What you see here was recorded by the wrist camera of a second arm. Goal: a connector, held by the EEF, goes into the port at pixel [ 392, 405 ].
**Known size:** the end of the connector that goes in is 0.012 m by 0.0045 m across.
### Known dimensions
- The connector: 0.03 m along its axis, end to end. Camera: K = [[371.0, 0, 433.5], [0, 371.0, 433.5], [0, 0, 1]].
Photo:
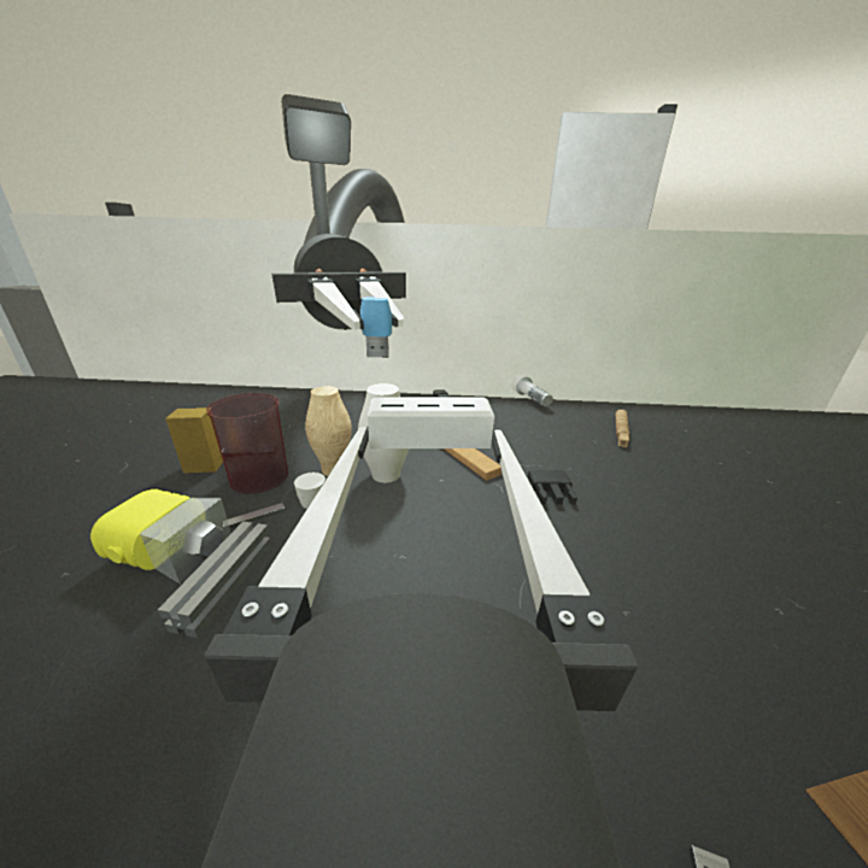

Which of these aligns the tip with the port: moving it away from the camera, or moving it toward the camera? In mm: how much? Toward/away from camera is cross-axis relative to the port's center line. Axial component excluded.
Toward, 20 mm
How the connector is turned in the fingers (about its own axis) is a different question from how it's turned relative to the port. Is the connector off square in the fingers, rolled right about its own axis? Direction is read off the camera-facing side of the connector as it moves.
No
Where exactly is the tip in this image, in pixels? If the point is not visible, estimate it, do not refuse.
(378, 356)
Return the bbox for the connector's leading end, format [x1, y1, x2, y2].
[366, 354, 389, 358]
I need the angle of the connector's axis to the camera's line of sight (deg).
72°
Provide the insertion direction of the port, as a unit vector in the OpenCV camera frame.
[-0.03, 0.87, 0.49]
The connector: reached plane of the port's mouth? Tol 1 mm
No
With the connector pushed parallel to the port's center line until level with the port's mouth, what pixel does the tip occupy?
(380, 391)
